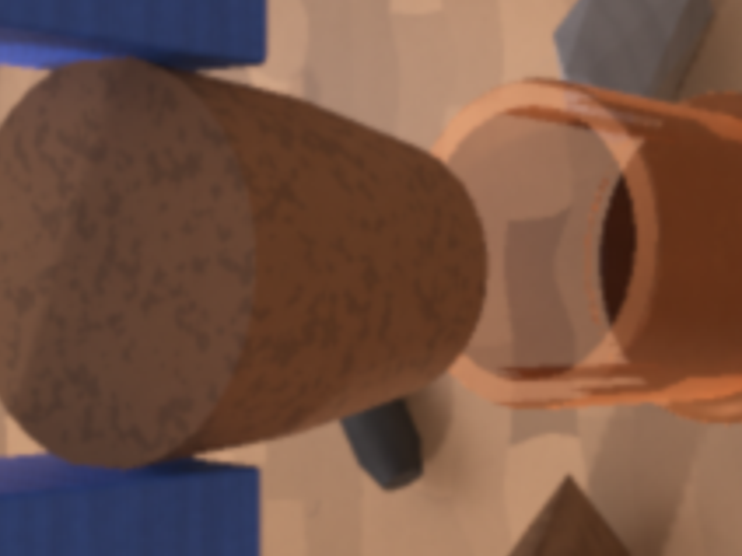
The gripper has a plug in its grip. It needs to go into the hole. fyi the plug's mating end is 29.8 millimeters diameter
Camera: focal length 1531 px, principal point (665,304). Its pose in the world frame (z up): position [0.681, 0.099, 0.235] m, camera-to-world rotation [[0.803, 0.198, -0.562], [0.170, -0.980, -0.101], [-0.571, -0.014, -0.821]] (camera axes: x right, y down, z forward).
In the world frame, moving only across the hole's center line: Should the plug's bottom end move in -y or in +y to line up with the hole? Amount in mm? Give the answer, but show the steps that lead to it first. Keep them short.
Move down in the image ≈ -3.4 mm, along [0.14, -0.99, 0.00]
Move away from the camera ≈ 2.5 mm, along [-0.99, -0.14, 0.00]
y: -3.4 × -0.99 + 2.5 × -0.14 = 3.0 mm
Answer: +y, 3.0 mm

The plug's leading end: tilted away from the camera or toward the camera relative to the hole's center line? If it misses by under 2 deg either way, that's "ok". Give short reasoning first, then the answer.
If it were straight, the plug would be seen about 45° from end-on
It's seen about 39° from end-on
Its tail end leans 45 - 39 = 6° toward the camera, so its leading end points away from the camera
Answer: away

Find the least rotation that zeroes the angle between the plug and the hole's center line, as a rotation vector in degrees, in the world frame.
[0, -6, 0]

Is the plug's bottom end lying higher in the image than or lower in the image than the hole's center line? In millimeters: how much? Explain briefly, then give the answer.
Leading end at (383,268), hole at (524,243)
Gap along the axis ≈ 23.5 mm
Pushed straight in, it lands at (540,275)
Its miss has a component of 31.3 px down in the image
Scale that way ≈ 9.25 px/mm
Offset = 31.3 / 9.25 = 3.4 mm
Answer: lower, 3.4 mm

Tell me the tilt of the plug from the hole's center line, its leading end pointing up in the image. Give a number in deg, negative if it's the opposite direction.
1

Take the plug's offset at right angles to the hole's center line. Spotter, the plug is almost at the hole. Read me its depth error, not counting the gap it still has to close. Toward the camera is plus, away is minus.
+2.5 mm
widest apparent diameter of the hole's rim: 276 px
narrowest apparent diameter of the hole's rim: 211 px
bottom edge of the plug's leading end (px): (377,395)
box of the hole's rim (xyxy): [424, 105, 635, 380]
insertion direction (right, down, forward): [0.57, 0.01, 0.82]
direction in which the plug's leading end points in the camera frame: [0.48, -0.01, 0.88]
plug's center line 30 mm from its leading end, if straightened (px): (108,255)
